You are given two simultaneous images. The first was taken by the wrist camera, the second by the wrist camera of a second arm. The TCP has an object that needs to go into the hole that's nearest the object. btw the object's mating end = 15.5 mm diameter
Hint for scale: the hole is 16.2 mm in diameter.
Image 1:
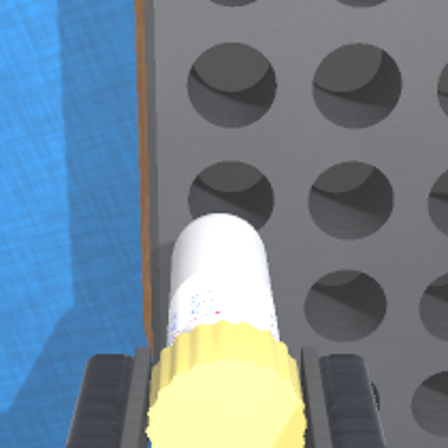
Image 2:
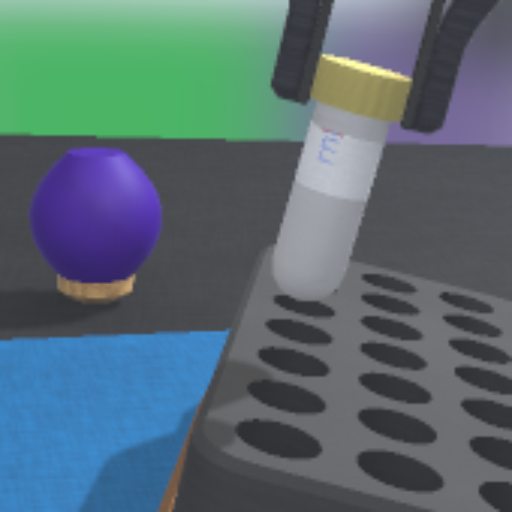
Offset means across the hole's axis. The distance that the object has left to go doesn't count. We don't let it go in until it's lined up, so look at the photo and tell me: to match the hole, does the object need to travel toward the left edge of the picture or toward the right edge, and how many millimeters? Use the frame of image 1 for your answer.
Toward the right edge, 2.3 mm
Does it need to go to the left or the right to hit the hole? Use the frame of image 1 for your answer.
right
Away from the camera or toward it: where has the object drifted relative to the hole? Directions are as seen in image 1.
Away from it
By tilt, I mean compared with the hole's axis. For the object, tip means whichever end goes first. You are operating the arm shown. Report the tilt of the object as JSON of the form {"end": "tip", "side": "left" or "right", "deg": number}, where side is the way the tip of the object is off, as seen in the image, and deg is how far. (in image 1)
{"end": "tip", "side": "left", "deg": 2}
